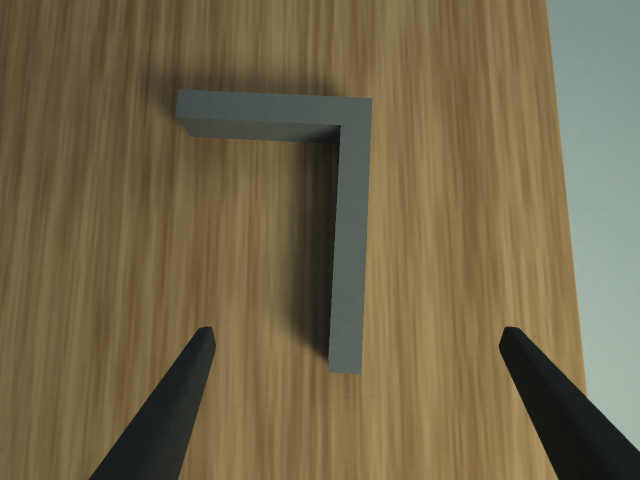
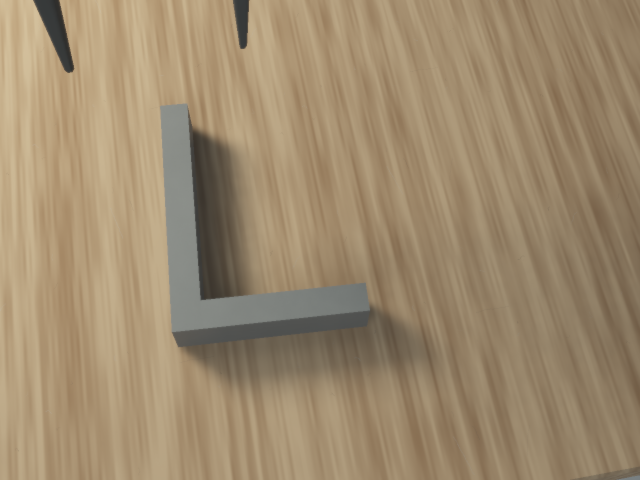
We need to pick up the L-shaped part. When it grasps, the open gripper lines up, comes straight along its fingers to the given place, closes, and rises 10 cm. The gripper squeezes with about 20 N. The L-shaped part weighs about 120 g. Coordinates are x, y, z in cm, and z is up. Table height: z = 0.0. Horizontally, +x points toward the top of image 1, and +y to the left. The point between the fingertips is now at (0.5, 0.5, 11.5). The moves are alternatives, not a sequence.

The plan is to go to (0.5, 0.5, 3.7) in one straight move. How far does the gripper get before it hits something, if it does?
All the way

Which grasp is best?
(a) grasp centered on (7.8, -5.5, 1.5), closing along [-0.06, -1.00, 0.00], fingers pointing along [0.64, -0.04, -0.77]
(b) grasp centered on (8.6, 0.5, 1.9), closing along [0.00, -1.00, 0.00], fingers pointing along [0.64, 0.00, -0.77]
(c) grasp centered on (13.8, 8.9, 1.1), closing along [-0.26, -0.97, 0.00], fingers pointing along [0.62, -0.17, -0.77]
(b)

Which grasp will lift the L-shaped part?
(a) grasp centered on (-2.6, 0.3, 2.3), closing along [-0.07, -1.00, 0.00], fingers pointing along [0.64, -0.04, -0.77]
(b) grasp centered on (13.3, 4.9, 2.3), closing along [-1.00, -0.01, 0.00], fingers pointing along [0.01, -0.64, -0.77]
(b)

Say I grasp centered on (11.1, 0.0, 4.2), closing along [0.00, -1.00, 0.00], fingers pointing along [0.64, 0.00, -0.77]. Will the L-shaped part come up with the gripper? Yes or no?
No

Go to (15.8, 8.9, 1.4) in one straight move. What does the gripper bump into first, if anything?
The L-shaped part

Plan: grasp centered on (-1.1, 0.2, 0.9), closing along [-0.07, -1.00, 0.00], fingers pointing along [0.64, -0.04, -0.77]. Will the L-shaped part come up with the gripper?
Yes.

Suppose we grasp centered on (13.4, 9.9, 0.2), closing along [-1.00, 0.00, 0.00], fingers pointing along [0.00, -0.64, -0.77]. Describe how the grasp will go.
A finger hits the table on the way in.

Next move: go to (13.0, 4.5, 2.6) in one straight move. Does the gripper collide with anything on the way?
Yes.

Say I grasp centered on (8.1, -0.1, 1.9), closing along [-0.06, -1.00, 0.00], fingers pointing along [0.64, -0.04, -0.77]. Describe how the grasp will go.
It's held firmly, and lifts cleanly.

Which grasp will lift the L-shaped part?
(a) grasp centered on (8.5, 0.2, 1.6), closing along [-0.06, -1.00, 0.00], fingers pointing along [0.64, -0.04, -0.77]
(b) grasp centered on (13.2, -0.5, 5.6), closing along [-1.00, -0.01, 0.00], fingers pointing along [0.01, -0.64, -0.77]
(a)
